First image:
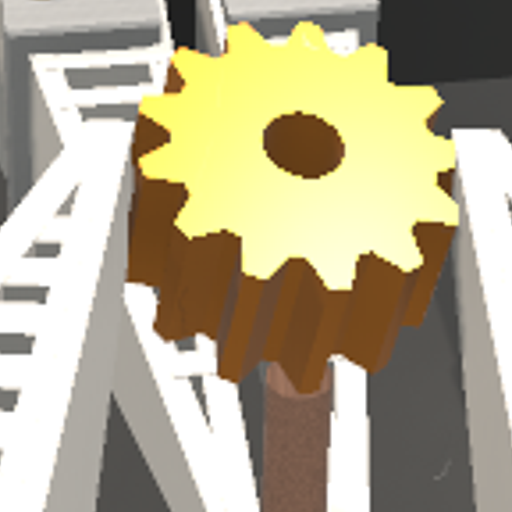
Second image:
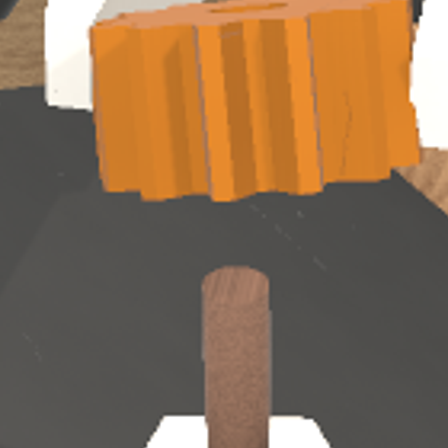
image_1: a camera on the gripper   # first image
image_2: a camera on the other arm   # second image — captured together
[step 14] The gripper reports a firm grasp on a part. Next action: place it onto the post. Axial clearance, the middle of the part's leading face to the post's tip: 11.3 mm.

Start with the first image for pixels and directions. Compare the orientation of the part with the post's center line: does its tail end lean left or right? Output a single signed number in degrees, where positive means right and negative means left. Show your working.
Leading end at (275, 248)
10 mm back along its center line: (298, 164)
If it were straight, that would be at (279, 135)
The difference has a component of 19.9 px right
At about 13.2 px/mm, that's 19.9 / 13.2 = 1.5 mm
Its tail end leans asin(1.5 / 10) = 9° that way, so its leading end points left
Final answer: 9
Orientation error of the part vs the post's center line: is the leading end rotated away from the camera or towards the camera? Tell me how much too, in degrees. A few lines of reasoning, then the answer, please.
If it were straight, the part would be seen about 56° from end-on
It's seen about 39° from end-on
Its tail end leans 56 - 39 = 17° towards the camera, so its leading end points away from the camera
Final answer: 17° away
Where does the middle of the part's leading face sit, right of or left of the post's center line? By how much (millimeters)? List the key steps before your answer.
Leading end at (275, 248), post at (299, 376)
Gap along the axis ≈ 11.3 mm
Pushed straight on, it lands at (271, 371)
Its miss has a component of 28.4 px left
Scale that way ≈ 12.48 px/mm
Offset = 28.4 / 12.48 = 2.3 mm
Final answer: 2.3 mm left
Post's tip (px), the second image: (235, 284)
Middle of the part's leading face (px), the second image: (262, 166)
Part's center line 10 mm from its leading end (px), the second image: (250, 37)
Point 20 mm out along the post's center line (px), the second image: (233, 59)
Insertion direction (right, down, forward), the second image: [0.02, 0.91, 0.41]
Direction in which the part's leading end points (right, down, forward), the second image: [0.09, 0.99, 0.09]
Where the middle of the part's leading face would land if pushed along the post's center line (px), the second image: (262, 291)
